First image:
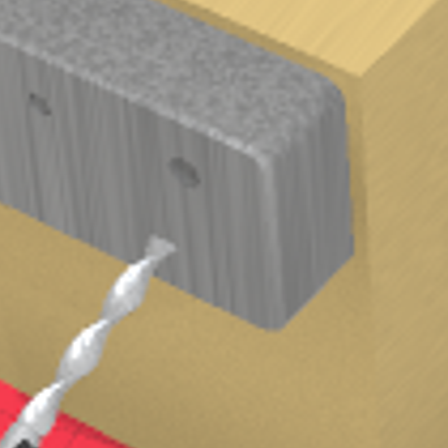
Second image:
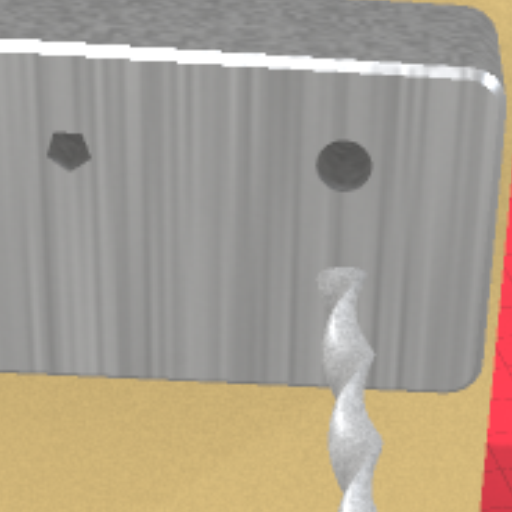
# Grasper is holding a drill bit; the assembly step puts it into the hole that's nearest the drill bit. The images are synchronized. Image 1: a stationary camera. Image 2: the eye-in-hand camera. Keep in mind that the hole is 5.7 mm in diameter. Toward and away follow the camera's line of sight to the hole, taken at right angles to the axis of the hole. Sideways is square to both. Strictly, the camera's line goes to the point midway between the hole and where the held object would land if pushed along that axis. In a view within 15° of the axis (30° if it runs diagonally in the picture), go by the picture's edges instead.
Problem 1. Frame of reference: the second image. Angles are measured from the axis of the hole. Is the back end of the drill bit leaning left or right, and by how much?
Right, 5°
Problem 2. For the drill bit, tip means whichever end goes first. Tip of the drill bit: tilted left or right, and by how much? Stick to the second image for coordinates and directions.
Left by 5°
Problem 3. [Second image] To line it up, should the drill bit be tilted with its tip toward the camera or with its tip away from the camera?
Tilt it 9° with its tip away from the camera.
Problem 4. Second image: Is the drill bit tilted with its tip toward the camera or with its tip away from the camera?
It's tilted 9° with its tip toward the camera.
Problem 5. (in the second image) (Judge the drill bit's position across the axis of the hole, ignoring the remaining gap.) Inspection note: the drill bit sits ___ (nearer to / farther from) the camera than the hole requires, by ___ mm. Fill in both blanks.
Farther from, 9.1 mm
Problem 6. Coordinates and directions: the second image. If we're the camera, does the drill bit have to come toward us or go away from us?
toward us
